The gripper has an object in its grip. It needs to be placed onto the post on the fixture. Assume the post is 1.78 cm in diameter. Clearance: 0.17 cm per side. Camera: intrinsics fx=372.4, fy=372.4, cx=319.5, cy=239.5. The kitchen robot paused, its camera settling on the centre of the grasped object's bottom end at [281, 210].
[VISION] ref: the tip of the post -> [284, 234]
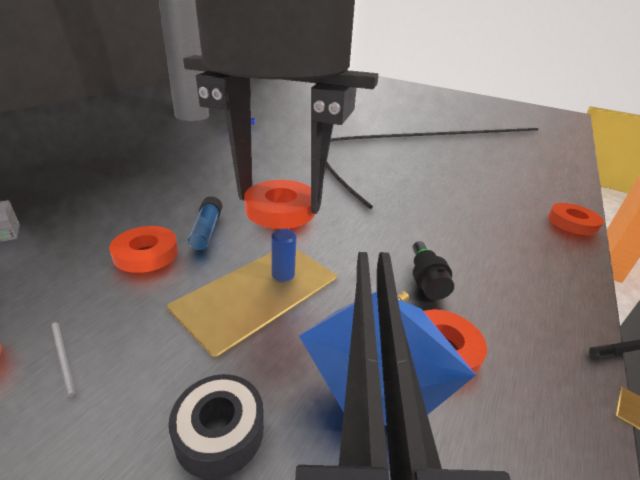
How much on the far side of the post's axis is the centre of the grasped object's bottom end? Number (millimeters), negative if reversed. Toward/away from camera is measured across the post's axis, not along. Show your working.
Bottom at [281, 210], post at [284, 234]
Gap along the axis ≈ 19.0 mm
Pushed straight on, it lands at [280, 233]
Its miss has a component of 0.5 px away from the camera
Scale that way ≈ 0.78 px/mm
Offset = 0.5 / 0.78 = 0.6 mm
So: 0.6
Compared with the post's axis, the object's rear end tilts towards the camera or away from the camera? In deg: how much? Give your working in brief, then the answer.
Bottom at [281, 210]
10 mm back along its center line: [281, 196]
If it were straight, that would be at [281, 196]
The difference has a component of 0.0 px towards the camera
At about 0.71 px/mm, that's 0.0 / 0.71 = 0.0 mm
Its rear end leans asin(0.0 / 10) = 0° that way
So: 0°
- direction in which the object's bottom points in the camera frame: [-0.04, 0.83, 0.56]
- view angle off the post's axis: 57°
